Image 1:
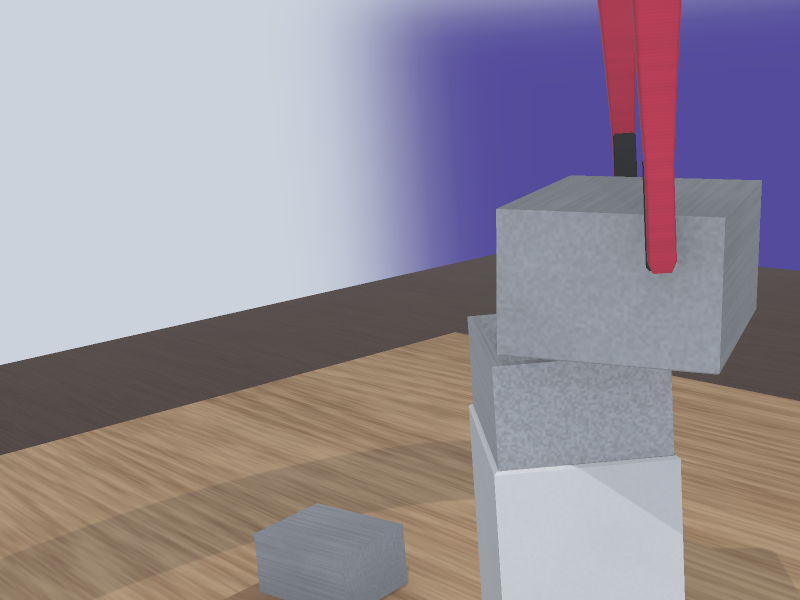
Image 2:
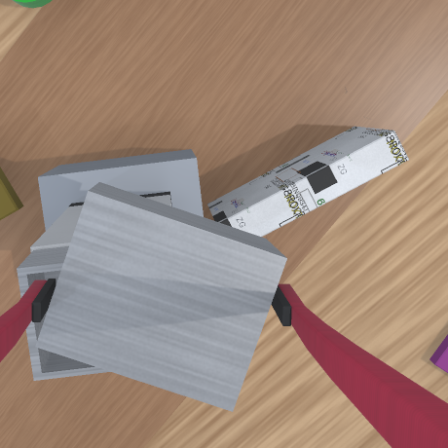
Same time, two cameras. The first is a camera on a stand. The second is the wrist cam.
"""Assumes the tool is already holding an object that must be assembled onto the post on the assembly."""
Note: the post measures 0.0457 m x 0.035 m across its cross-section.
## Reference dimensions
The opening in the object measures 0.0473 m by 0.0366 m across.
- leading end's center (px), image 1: (634, 331)
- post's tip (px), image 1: (560, 332)
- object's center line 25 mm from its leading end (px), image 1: (637, 205)
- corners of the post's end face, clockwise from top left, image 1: (467, 316), (617, 303), (670, 351), (491, 366)
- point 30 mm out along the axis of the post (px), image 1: (553, 192)
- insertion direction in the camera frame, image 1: [0.08, 0.98, 0.20]
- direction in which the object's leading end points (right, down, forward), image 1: [0.02, 0.97, 0.22]
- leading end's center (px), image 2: (160, 275)
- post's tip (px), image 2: (101, 316)
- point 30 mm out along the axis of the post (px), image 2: (87, 361)
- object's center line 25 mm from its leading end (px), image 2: (161, 299)
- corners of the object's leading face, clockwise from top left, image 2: (99, 181), (265, 238), (220, 366), (55, 312)
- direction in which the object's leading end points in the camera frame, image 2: [-0.01, -0.05, 1.00]
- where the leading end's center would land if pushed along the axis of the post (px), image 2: (160, 271)
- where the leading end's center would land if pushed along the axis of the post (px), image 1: (635, 349)
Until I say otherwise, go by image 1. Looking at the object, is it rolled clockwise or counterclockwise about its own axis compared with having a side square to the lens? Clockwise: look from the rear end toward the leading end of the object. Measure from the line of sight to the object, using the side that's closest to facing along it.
clockwise
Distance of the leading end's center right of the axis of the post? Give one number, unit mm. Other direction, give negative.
15.0
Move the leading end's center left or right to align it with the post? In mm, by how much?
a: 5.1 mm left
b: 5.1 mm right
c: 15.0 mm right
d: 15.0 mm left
d
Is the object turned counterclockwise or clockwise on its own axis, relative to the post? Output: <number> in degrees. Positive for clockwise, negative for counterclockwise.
26
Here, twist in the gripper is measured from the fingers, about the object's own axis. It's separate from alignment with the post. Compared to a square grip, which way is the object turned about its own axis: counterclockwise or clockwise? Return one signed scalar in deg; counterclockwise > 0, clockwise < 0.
-18
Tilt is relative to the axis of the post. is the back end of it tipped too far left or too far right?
right
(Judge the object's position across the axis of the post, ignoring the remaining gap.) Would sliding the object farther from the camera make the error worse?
No
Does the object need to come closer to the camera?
No.
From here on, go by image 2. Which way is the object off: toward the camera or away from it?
Toward the camera, 16.7 mm.
